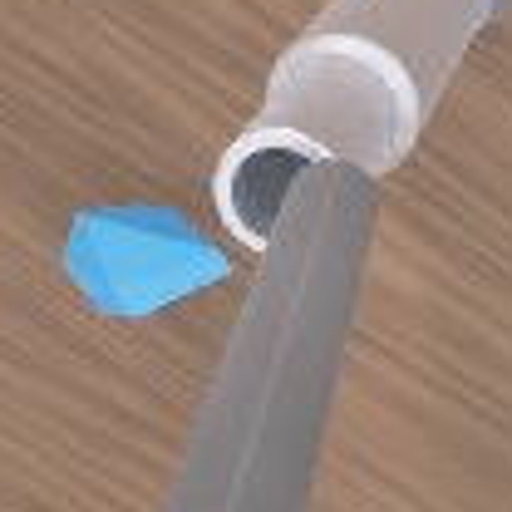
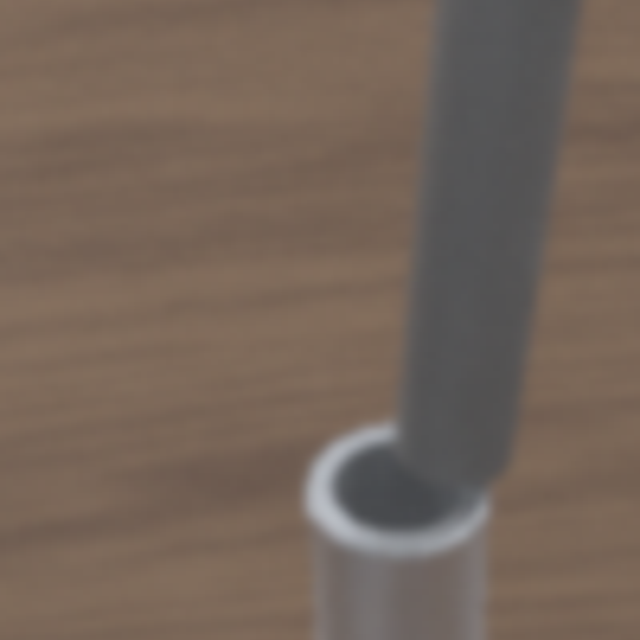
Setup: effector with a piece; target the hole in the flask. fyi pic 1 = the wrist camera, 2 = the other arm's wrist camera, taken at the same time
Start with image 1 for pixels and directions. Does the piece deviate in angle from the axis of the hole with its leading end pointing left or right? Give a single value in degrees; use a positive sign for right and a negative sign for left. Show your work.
Leading end at [333, 202]
50 mm back along its center line: [273, 394]
If it were straight, that would be at [217, 390]
The difference has a component of 55.6 px right
At about 10.89 px/mm, that's 55.6 / 10.89 = 5.1 mm
Its rear end leans asin(5.1 / 50) = 6° that way, so its leading end points left
Final answer: -6

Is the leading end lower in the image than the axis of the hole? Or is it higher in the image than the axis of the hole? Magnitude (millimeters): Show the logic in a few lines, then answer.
Leading end at [333, 202], hole at [281, 196]
Gap along the axis ≈ 0.7 mm
Pushed straight in, it lands at [334, 200]
Its miss has a component of 3.2 px toward the bottom of the picture
Scale that way ≈ 8.16 px/mm
Offset = 3.2 / 8.16 = 0.4 mm
Final answer: 0.4 mm lower
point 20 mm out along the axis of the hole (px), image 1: [236, 260]
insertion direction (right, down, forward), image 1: [0.06, -0.44, 0.90]
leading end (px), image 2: [453, 447]
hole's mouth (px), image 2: [398, 485]
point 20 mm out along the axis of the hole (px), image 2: [396, 305]
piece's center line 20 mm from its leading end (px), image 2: [476, 259]
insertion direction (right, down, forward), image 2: [-0.01, 0.64, 0.77]
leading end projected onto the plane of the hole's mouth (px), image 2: [453, 453]

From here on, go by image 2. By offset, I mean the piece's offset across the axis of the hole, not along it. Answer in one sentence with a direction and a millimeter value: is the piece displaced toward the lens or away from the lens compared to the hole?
It is displaced 4.0 mm away from the lens.

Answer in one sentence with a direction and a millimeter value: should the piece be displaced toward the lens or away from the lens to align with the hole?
It should be displaced 4.0 mm toward the lens.
